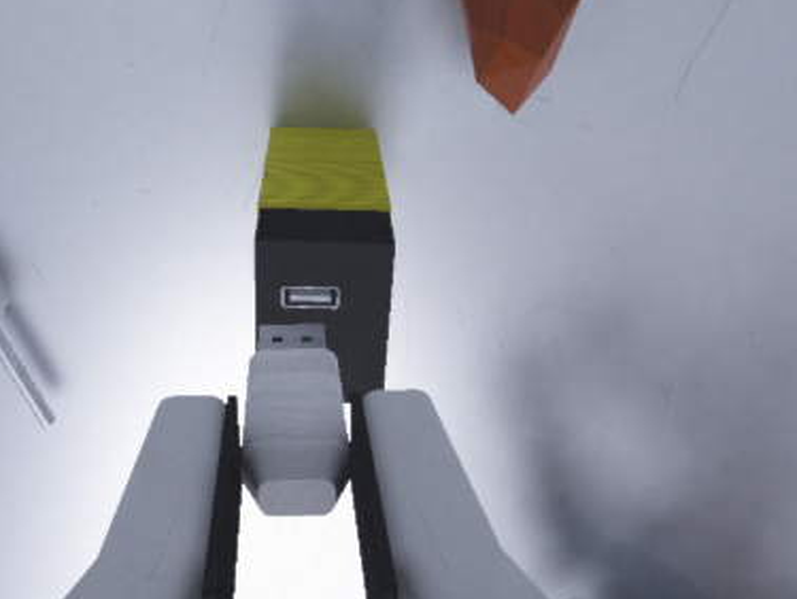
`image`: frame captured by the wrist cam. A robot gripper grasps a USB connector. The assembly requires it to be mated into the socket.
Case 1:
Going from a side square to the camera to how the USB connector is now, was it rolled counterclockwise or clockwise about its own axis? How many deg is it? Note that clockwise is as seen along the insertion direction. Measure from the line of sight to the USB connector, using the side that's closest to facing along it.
0°
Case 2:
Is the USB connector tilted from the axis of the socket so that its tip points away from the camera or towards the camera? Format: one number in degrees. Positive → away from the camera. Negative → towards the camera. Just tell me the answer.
10
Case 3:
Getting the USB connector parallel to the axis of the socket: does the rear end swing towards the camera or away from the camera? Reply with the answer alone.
away
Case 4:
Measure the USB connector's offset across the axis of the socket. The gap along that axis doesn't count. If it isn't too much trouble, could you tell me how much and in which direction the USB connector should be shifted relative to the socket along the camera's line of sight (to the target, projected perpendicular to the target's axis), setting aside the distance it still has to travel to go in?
11.9 mm away from the camera
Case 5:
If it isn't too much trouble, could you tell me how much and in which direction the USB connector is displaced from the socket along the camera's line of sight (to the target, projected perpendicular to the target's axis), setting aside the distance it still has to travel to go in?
11.9 mm toward the camera
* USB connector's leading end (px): (291,334)
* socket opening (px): (310,297)
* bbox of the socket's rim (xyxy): [283, 287, 337, 307]
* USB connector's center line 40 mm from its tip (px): (296,484)
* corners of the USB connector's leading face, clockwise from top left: (259,324), (323,323), (323,344), (260,346)
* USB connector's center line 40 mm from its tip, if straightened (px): (281,523)
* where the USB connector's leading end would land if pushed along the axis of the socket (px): (296,253)
